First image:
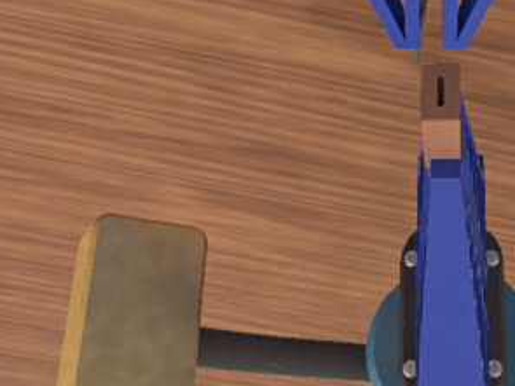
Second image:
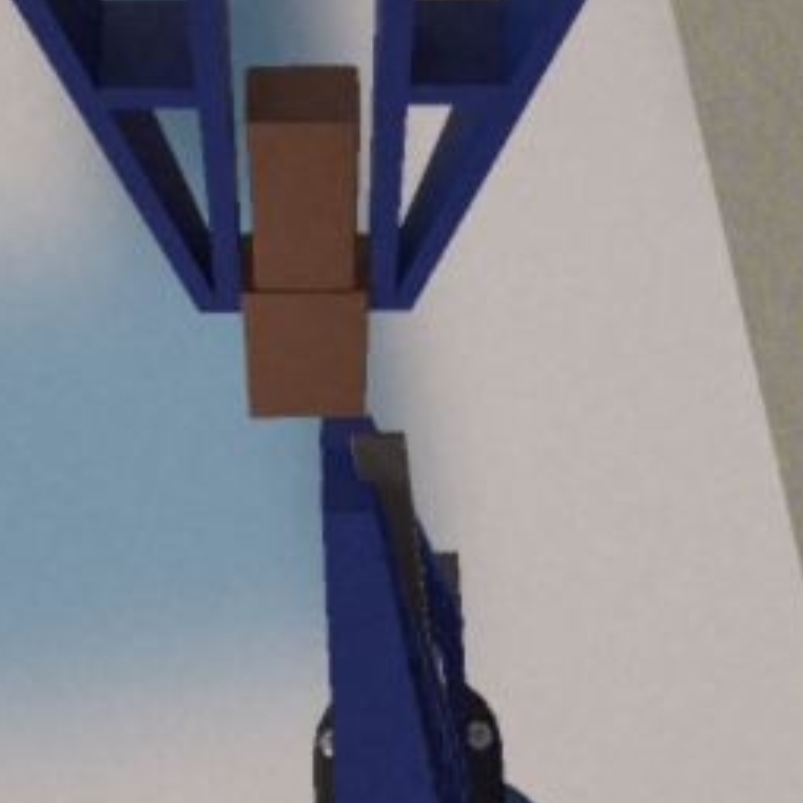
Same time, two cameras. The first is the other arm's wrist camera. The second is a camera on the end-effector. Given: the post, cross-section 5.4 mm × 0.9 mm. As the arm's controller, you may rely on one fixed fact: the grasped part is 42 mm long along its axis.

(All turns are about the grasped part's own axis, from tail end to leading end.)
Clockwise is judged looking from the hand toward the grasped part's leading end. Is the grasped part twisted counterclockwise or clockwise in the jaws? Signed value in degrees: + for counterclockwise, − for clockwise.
0.0
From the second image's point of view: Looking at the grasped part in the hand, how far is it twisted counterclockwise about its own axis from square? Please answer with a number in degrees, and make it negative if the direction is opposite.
0.0
